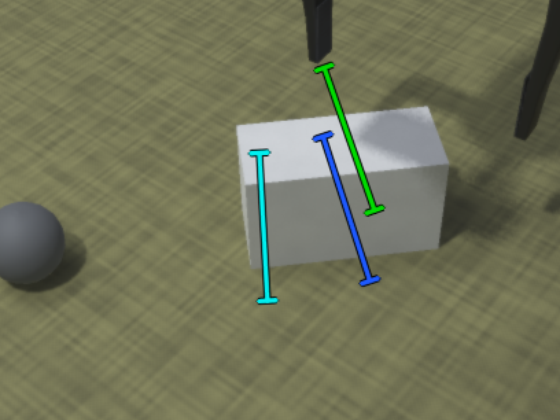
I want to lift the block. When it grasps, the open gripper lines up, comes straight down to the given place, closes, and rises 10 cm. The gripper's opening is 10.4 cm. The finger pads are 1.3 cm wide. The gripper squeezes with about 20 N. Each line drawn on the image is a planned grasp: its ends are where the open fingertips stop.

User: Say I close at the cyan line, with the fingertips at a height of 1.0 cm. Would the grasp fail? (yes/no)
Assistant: no
